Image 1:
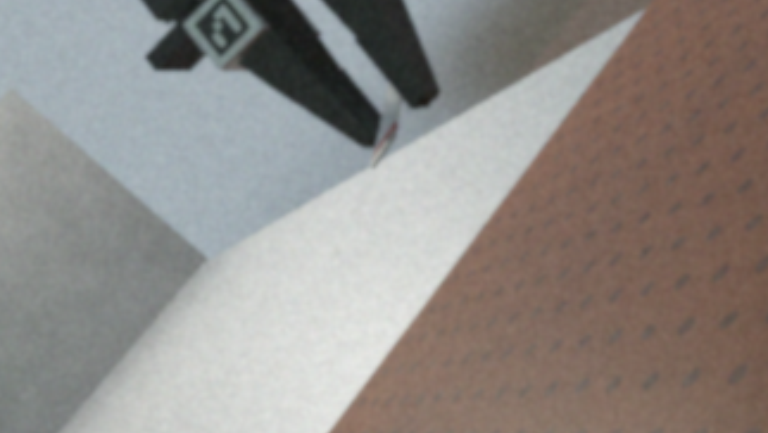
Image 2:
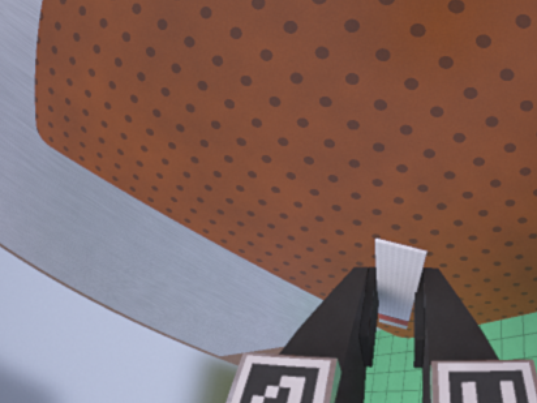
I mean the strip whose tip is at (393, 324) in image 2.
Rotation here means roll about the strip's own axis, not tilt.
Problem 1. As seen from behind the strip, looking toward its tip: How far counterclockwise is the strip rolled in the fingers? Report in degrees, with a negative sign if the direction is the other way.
-13
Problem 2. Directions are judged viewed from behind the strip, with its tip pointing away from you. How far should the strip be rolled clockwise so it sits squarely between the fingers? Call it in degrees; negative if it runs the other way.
-13
